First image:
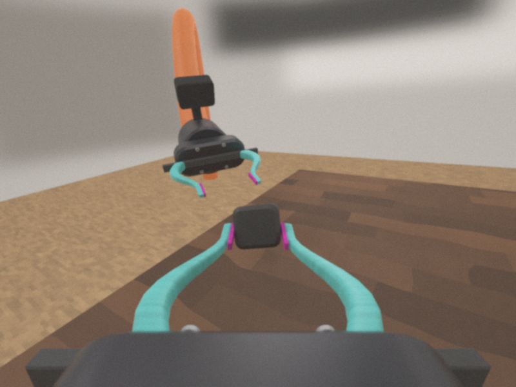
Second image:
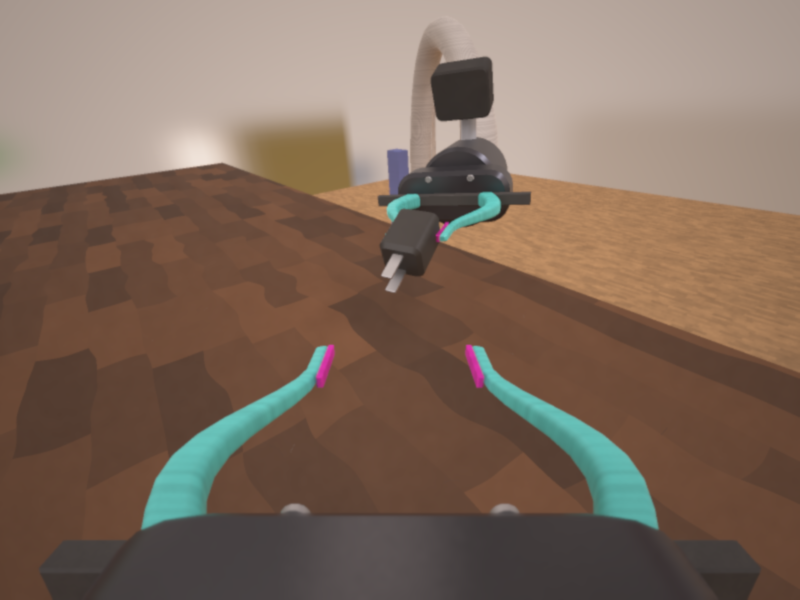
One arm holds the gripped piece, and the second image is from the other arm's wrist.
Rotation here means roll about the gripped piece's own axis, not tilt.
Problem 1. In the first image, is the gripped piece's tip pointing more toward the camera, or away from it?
Away
